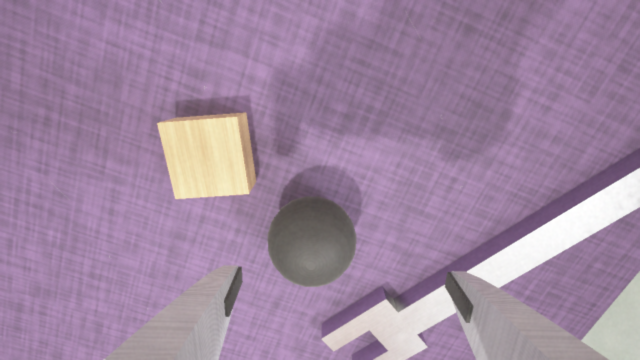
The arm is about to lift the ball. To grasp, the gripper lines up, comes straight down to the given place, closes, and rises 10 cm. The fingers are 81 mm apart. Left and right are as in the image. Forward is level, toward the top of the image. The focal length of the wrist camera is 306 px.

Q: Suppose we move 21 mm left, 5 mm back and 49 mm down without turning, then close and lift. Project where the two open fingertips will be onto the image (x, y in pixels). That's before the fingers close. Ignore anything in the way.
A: (226, 227) and (372, 231)

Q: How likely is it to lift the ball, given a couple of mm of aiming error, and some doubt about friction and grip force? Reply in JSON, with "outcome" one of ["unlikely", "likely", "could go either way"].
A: {"outcome": "likely"}
